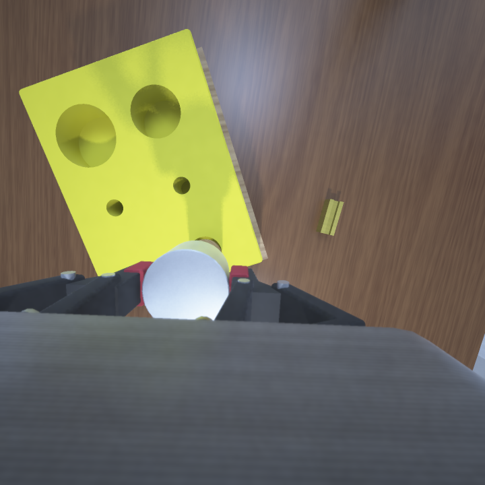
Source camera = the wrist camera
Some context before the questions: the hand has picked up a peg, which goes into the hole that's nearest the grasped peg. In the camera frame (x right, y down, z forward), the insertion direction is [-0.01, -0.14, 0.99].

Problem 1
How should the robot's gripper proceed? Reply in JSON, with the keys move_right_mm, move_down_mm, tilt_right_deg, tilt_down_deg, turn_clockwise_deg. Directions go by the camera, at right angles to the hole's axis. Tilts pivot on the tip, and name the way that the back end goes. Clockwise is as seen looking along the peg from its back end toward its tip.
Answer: {"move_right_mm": -1.1, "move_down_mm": -1.0, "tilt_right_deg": -3, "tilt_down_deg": 0, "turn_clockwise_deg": 0}

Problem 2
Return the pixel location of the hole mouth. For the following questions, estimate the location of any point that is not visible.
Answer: (205,252)

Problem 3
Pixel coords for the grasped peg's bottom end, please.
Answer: (205,255)

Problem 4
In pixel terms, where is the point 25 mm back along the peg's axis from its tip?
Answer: (201,262)

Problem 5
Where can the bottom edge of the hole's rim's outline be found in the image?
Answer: (205,268)

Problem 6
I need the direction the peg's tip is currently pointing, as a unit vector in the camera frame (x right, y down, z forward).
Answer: [-0.06, -0.14, 0.99]

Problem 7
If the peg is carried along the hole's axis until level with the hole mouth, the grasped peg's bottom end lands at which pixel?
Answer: (206,254)
